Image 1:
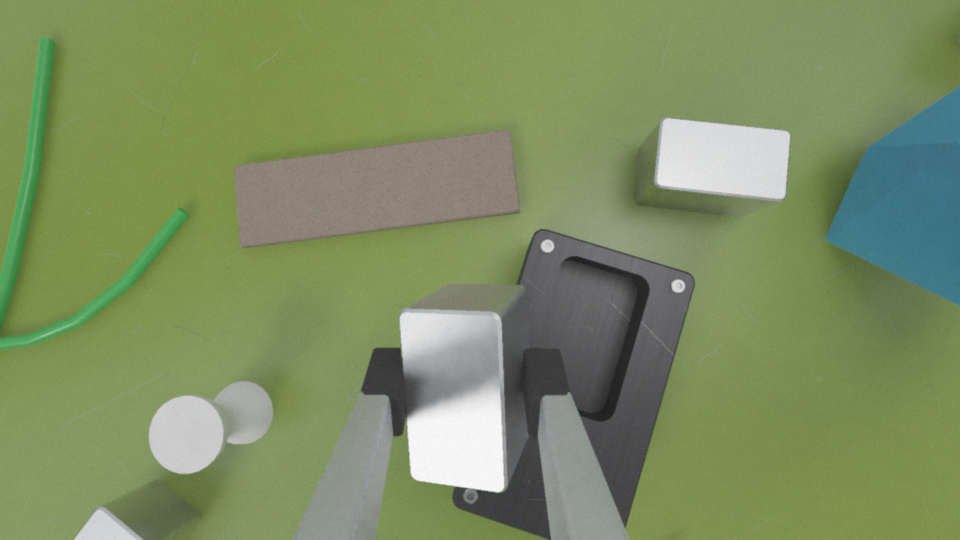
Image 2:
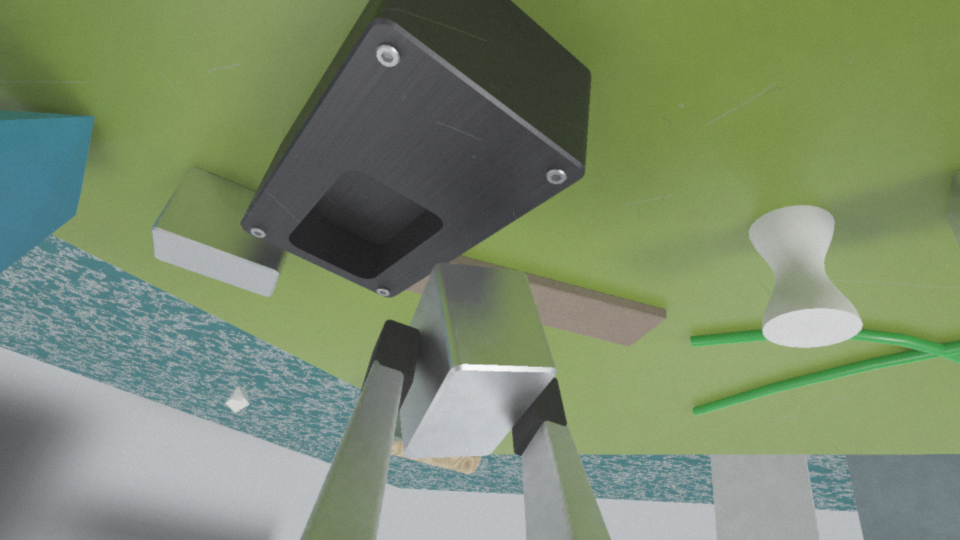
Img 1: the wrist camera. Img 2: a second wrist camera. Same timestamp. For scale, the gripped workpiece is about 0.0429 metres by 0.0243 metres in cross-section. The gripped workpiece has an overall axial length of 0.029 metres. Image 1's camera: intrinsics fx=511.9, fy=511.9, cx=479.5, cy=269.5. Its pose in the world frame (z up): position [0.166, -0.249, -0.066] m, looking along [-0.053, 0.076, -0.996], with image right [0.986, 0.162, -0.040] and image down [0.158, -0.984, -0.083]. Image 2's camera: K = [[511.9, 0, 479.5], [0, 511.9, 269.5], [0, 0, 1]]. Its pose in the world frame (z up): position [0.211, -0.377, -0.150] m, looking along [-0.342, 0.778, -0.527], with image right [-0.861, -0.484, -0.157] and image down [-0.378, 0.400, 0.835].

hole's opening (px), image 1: [587, 337]
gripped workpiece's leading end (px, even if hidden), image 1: [487, 358]
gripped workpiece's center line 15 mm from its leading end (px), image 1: [471, 378]
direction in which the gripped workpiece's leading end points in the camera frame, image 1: [0.29, -0.18, 0.94]
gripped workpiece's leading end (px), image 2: [456, 318]
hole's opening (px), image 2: [360, 232]
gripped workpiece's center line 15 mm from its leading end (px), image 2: [465, 366]
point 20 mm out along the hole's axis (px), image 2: [339, 293]
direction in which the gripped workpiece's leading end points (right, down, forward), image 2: [-0.18, -0.74, 0.65]
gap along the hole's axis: 19 mm
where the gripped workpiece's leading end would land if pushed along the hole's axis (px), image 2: [468, 258]
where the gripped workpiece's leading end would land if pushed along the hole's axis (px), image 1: [489, 353]

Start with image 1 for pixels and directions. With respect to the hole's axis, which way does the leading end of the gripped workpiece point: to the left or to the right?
right

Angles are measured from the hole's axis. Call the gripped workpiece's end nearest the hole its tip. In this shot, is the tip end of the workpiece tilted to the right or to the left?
It's tilted to the right.

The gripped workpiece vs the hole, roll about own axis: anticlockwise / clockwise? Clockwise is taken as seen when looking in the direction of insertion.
anticlockwise

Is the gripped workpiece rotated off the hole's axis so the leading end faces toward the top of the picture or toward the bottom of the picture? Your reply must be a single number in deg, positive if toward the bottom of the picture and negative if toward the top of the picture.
-15

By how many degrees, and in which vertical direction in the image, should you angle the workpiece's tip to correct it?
15° down

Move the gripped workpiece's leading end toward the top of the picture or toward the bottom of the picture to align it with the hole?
up

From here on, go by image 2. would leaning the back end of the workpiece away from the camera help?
yes

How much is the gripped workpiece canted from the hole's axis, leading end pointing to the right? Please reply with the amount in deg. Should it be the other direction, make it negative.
-16
